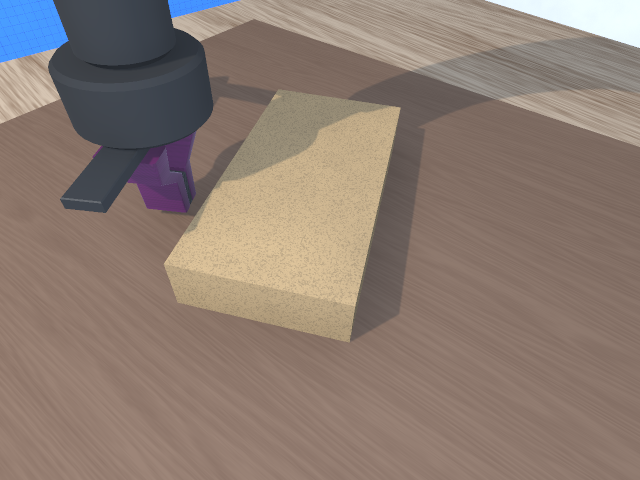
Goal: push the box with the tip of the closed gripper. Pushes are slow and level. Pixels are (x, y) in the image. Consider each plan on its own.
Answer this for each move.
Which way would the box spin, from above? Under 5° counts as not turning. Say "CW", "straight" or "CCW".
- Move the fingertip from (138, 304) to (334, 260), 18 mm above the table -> CCW
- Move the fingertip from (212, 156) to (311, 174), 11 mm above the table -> CW
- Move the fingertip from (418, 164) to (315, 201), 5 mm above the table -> CCW
